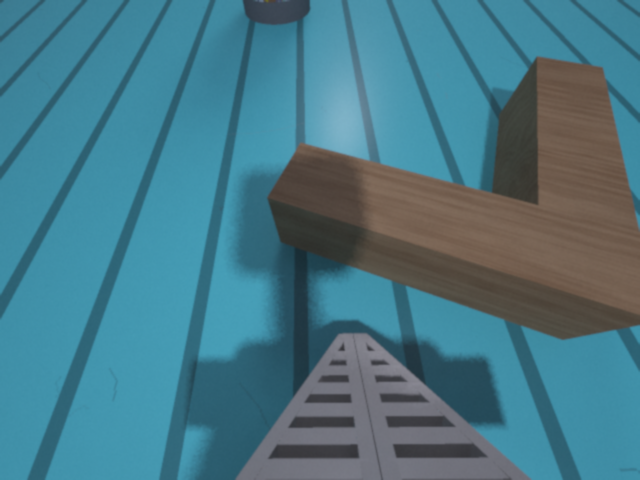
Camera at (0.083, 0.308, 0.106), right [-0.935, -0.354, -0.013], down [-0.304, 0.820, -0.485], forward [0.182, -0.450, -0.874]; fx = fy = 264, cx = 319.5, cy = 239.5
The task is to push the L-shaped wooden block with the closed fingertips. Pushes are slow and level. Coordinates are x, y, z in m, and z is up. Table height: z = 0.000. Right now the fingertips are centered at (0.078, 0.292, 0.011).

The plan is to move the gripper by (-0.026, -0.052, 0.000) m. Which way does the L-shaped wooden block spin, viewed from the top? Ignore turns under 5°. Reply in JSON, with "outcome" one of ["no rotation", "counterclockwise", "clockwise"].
{"outcome": "no rotation"}

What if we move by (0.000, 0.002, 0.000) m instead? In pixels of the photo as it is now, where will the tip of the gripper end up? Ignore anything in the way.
(349, 344)

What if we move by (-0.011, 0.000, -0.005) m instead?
(380, 354)

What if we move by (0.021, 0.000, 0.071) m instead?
(243, 186)
